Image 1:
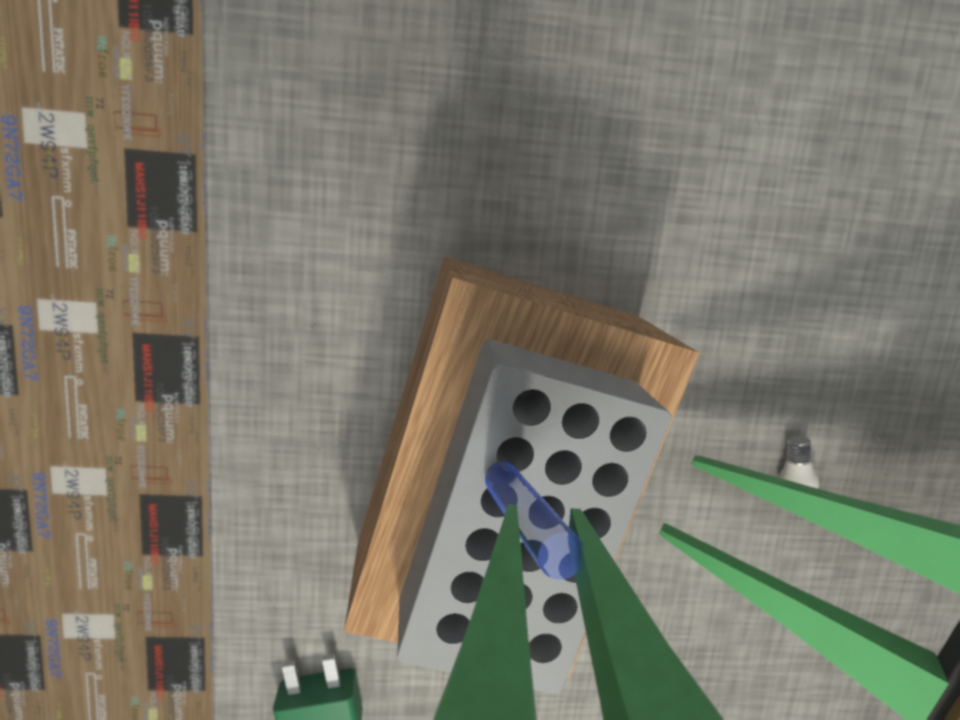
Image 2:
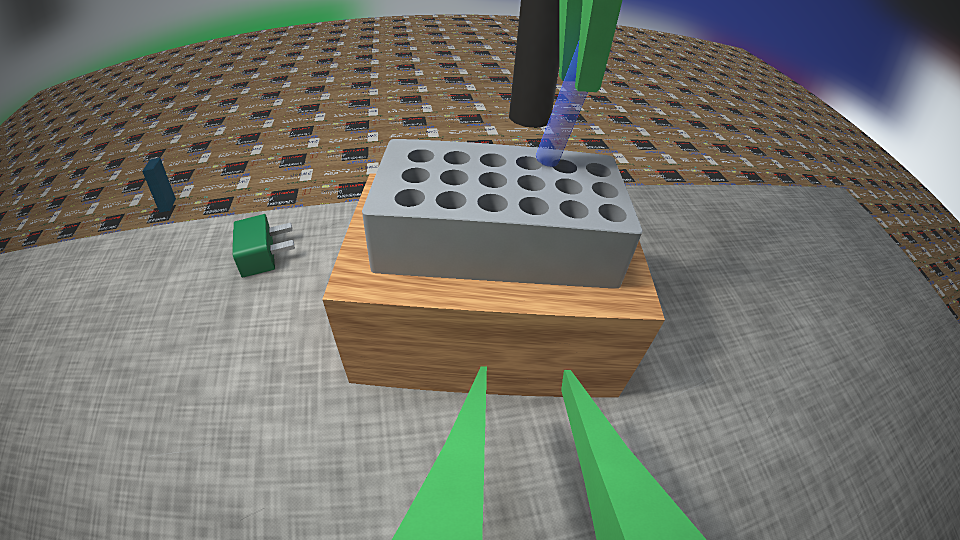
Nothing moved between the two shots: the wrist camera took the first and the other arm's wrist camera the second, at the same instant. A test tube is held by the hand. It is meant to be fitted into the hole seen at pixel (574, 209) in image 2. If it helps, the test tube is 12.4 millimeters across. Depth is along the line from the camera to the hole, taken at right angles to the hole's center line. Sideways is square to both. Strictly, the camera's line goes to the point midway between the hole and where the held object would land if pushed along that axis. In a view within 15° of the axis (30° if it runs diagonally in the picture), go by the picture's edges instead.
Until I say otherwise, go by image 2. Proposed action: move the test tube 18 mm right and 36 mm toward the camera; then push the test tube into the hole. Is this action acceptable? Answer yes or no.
No. Tilt the test tube's rear end 10.3 degrees left, pivoting on its tip. Then make that move, and guide it straight in.
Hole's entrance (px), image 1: (610, 480)
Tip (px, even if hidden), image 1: (501, 477)
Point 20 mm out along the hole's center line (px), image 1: (627, 505)
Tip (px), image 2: (546, 160)
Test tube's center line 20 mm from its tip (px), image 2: (559, 128)
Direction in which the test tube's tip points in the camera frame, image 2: [-0.23, 0.65, 0.72]
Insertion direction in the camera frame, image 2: [-0.06, 0.70, 0.71]
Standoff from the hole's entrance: 1 mm
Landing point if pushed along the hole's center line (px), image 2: (546, 162)
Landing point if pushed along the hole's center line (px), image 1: (500, 476)

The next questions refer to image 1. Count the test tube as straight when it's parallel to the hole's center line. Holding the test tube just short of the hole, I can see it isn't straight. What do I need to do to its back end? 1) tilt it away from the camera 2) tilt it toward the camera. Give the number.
1
